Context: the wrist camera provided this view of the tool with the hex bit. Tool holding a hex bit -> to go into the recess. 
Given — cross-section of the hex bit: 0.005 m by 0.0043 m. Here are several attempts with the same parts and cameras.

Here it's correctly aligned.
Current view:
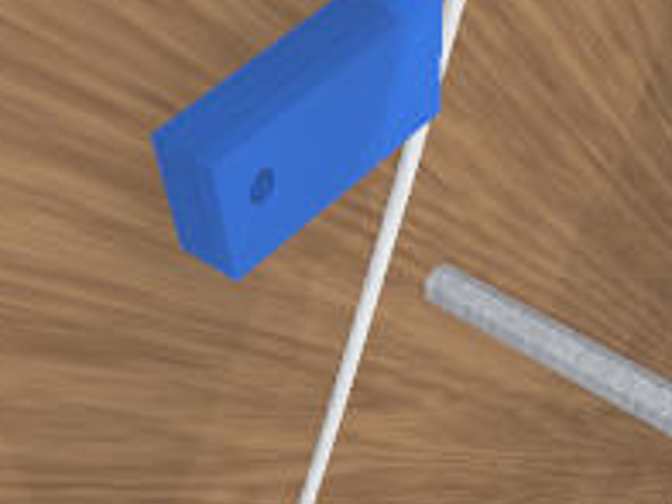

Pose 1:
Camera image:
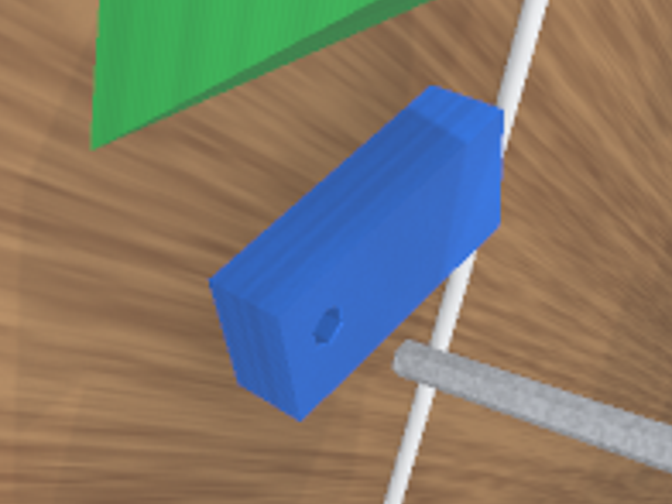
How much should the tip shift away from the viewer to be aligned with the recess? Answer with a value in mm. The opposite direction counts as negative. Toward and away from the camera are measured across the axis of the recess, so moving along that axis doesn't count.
-2.5

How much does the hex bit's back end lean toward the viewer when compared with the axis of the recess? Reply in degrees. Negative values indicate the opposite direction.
+2

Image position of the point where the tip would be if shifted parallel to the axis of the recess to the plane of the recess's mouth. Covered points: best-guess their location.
[340, 325]

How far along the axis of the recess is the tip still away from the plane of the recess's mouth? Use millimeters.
10.2 mm

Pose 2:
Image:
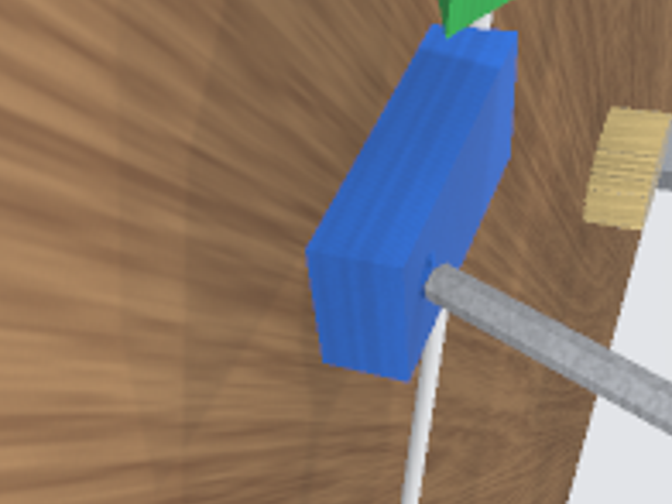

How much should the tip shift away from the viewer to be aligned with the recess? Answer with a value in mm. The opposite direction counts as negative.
+1.2

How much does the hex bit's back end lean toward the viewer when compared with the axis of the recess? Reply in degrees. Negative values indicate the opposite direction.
+13

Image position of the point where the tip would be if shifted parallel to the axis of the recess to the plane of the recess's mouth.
[424, 278]

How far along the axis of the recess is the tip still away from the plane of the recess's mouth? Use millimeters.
1.3 mm

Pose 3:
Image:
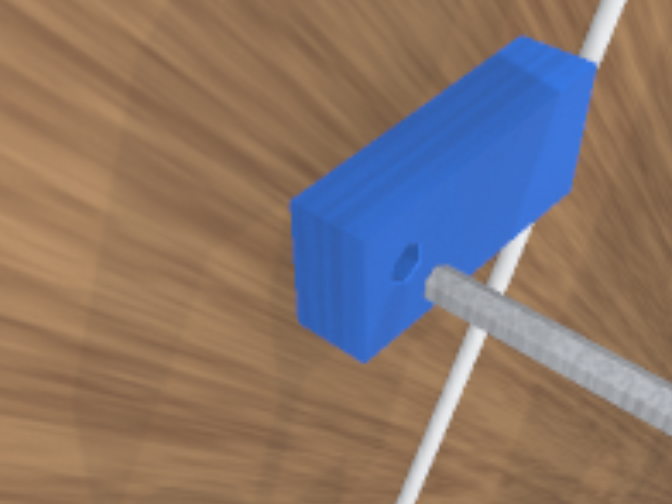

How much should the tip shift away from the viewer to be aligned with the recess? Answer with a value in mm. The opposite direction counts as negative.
+0.1

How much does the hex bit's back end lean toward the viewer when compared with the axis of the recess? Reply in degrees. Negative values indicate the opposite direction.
0

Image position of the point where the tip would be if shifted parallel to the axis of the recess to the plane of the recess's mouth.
[406, 265]

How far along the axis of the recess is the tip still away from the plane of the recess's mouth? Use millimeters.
4.4 mm

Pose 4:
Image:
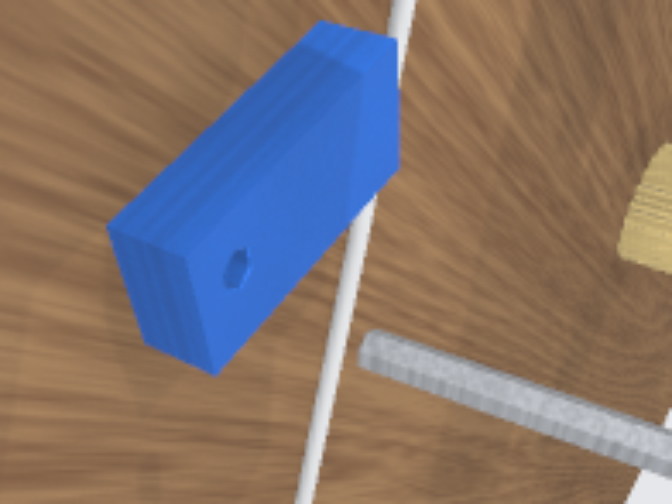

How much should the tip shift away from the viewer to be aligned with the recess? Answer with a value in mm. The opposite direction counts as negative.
-0.2

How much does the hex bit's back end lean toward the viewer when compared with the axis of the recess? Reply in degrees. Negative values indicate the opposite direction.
-7

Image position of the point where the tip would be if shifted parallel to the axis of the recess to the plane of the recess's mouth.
[231, 291]

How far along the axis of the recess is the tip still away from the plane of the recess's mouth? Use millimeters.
19.5 mm

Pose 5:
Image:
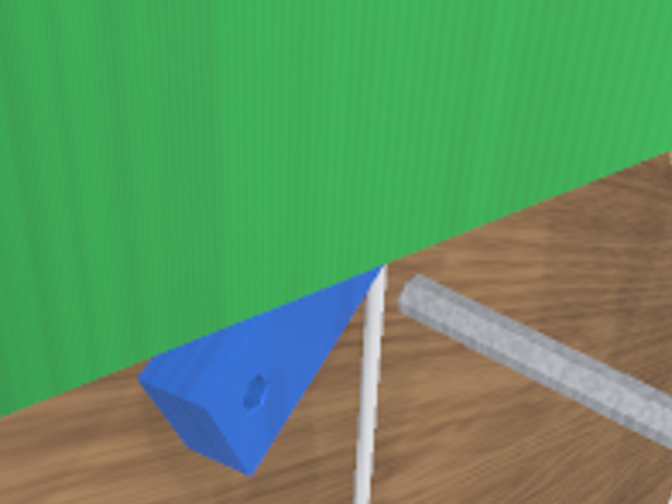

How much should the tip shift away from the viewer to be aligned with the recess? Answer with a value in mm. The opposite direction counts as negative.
+10.5

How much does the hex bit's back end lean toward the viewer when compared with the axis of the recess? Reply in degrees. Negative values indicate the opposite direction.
-3

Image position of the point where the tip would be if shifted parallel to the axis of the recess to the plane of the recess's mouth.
[266, 248]

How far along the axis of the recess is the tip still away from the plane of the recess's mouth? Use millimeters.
20.8 mm

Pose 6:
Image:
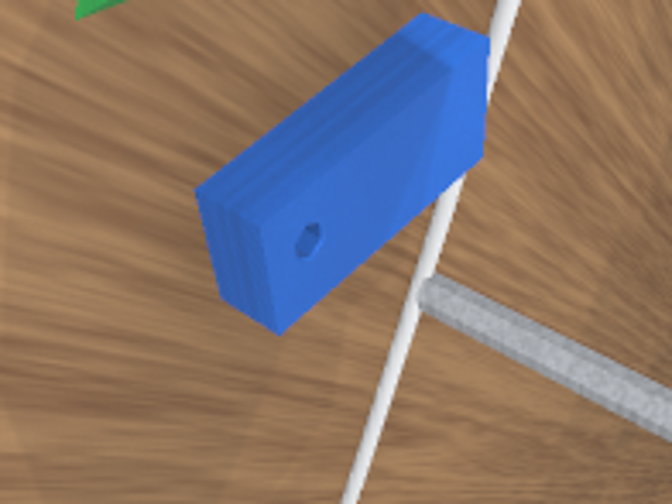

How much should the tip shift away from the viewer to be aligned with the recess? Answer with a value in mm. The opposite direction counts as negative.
+1.7

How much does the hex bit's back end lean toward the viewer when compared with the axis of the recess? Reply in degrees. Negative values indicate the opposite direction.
-1

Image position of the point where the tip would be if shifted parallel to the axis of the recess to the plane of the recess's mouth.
[310, 226]

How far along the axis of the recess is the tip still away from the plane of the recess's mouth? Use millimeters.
19.7 mm

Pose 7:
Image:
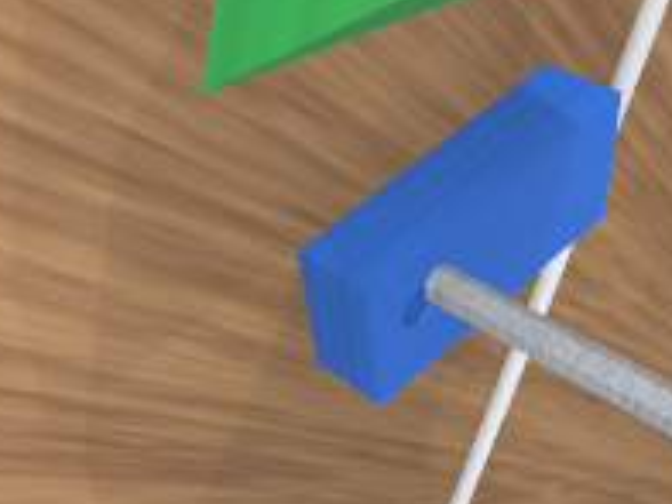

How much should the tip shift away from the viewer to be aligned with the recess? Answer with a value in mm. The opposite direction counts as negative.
+1.0

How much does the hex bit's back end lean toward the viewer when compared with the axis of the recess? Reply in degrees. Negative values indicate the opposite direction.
-4

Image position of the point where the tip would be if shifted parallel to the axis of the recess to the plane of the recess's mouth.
[432, 279]

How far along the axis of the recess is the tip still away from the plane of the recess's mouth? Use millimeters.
0.3 mm
